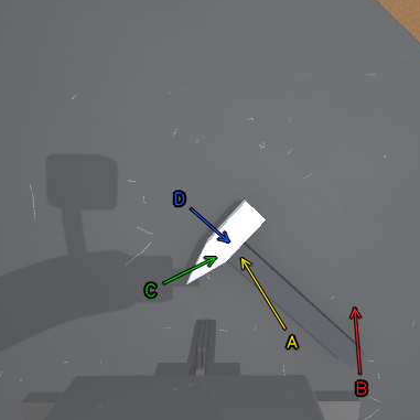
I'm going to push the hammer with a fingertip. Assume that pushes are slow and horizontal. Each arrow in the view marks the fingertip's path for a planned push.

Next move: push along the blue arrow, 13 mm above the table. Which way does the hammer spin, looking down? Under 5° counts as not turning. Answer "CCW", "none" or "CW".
none
